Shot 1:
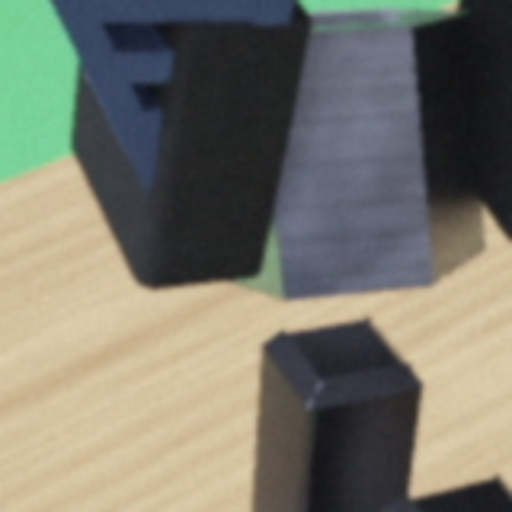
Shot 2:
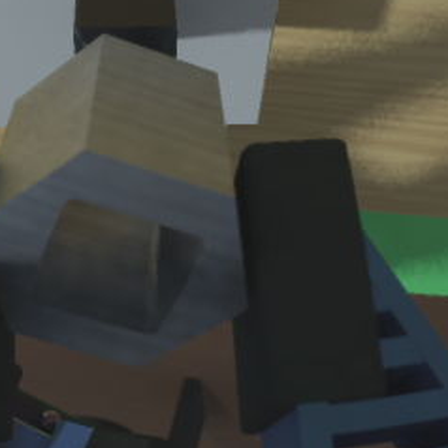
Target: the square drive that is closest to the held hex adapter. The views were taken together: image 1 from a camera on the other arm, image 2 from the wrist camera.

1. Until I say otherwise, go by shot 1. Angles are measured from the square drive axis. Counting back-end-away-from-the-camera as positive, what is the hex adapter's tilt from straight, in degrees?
16 degrees

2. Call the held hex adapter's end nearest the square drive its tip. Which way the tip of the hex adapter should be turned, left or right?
It should be turned to the left.

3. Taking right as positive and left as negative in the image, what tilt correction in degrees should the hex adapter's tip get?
-11°

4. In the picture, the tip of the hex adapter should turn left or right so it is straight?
left
